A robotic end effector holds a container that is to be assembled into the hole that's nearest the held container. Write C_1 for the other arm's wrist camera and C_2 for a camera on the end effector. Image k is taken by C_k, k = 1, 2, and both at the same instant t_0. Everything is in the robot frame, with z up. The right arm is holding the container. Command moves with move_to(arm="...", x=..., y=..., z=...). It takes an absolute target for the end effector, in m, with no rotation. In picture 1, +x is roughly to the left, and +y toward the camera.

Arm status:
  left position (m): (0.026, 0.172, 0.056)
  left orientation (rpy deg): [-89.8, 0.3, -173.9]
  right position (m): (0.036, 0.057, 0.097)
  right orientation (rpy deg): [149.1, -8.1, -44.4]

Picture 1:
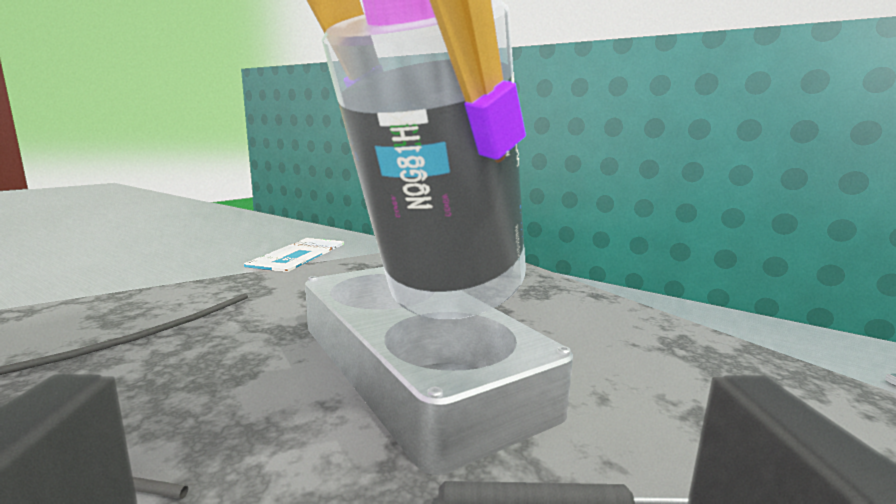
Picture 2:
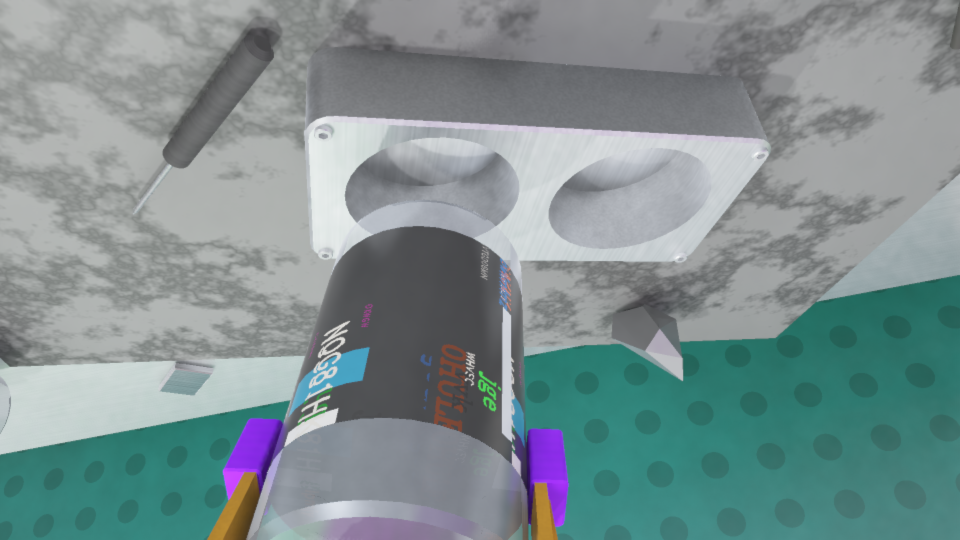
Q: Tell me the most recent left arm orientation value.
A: [-89.8, 0.3, -173.9]
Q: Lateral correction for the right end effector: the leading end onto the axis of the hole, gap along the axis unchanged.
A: move_to(arm="right", x=0.038, y=0.055, z=0.097)
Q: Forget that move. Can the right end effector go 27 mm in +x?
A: move_to(arm="right", x=0.063, y=0.057, z=0.097)
